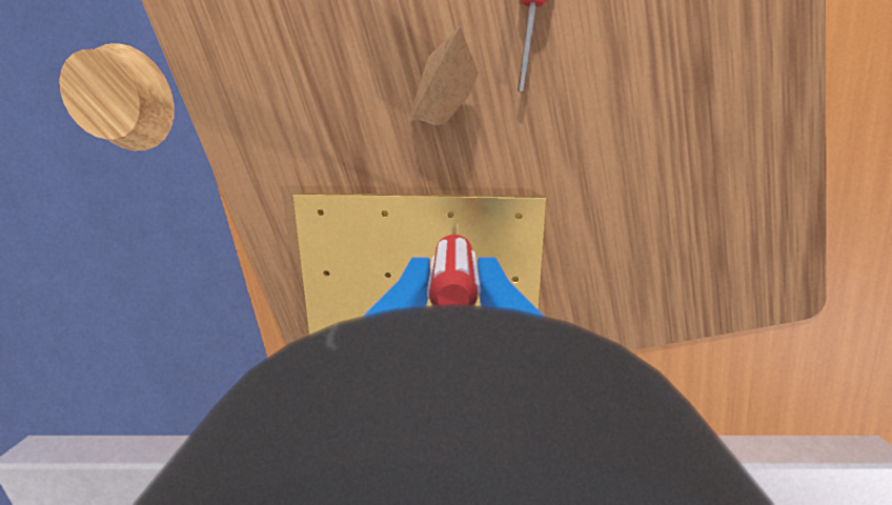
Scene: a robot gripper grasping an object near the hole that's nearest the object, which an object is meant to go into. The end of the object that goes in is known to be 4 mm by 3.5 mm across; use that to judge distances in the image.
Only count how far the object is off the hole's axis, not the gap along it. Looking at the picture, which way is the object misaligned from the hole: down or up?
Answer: Down

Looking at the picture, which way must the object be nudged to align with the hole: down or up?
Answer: Up
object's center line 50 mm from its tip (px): (454, 255)
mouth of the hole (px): (450, 215)

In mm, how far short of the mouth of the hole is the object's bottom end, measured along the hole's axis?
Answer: Hard to tell from nearly end-on: about 11 to 35 mm. A look from the side would settle it.
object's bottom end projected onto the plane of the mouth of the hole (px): (457, 218)

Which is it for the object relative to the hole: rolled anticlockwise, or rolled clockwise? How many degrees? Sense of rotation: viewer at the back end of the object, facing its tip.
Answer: Hard to tell from this view: probably between 22° clockwise and 17° anticlockwise. I'd look again from closer, or from another side.
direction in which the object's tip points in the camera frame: [0.01, -0.33, 0.94]
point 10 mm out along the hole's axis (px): (449, 218)

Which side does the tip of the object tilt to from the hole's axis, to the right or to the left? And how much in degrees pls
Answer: left, 4°

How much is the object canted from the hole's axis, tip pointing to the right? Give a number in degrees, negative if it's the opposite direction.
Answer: -4

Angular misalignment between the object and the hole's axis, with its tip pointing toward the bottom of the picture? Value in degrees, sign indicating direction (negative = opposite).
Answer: -3
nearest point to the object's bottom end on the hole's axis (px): (447, 222)
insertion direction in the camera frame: [0.08, -0.28, 0.96]
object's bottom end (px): (454, 225)
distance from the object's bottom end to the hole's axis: 4.5 mm
